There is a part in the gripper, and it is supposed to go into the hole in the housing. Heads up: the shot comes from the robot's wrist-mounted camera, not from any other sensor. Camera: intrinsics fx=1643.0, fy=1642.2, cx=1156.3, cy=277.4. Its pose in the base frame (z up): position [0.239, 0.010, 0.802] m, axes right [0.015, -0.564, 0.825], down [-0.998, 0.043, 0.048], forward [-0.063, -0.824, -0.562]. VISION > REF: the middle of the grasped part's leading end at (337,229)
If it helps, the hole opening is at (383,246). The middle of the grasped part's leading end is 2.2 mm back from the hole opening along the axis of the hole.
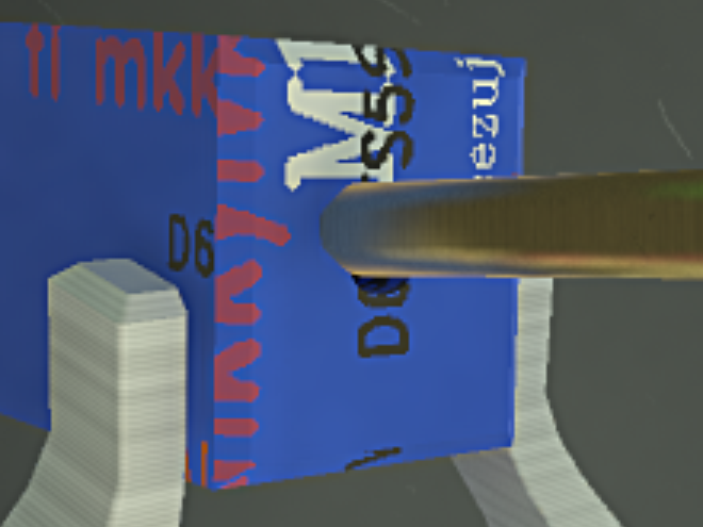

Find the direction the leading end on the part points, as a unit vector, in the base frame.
[-0.04, 0.06, -1.00]
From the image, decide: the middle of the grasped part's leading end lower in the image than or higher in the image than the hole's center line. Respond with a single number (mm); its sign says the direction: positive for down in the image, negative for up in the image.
-0.8
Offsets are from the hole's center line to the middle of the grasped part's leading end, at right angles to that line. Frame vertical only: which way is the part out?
Toward the top
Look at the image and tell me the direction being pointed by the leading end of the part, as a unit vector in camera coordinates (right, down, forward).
[-0.86, -0.01, 0.52]
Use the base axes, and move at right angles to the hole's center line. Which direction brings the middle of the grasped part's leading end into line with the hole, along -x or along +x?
-x
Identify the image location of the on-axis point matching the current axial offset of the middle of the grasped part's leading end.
(395,248)
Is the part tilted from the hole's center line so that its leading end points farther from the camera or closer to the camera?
Closer
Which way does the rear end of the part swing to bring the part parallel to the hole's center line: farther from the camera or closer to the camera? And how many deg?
Closer, 2°
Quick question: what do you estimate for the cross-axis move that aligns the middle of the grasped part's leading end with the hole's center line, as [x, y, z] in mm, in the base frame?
[-2.0, -6.1, -0.2]
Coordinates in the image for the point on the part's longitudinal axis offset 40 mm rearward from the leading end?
(616,225)
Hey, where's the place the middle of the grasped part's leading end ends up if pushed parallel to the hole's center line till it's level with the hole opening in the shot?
(325,227)
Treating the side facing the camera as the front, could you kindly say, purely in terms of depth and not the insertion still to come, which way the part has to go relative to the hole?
Toward the back
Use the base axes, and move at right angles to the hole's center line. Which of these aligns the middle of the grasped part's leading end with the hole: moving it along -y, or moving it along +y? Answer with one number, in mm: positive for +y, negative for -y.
-6.1
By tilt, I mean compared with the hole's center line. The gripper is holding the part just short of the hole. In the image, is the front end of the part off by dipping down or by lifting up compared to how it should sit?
down
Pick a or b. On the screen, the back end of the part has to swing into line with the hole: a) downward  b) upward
a
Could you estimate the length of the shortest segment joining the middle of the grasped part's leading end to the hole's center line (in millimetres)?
6.4 mm
